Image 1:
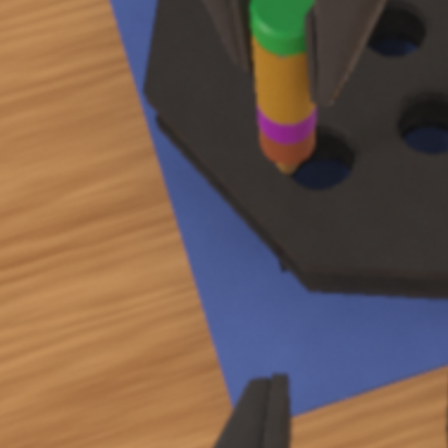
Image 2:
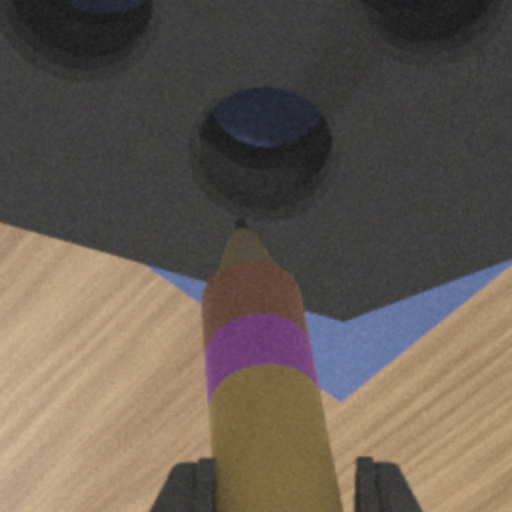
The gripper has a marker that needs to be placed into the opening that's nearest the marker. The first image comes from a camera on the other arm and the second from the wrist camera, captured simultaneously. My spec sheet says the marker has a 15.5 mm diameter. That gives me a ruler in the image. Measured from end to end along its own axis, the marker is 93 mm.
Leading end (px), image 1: (287, 174)
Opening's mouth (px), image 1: (319, 155)
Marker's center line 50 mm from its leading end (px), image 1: (286, 97)
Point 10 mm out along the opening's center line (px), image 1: (316, 139)
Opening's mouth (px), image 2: (265, 155)
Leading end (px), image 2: (240, 221)
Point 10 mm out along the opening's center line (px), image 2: (264, 184)
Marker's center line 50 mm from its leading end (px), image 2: (265, 411)
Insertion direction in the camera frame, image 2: [-0.01, -0.64, 0.77]
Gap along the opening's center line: 2 mm
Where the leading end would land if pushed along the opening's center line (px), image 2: (240, 214)
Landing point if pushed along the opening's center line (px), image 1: (288, 177)

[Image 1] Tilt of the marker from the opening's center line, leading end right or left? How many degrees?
Left, 5°

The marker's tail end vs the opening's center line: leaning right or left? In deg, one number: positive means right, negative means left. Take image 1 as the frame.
+5

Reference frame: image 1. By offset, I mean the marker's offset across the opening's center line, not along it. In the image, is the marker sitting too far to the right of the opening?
No

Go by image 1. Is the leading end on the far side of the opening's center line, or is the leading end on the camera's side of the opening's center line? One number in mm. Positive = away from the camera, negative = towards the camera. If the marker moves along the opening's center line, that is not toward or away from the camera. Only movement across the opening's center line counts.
-6

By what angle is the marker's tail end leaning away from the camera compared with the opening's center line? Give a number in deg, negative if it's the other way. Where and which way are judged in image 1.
-3

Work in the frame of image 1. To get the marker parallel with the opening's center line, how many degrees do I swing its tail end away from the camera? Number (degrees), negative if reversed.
+3
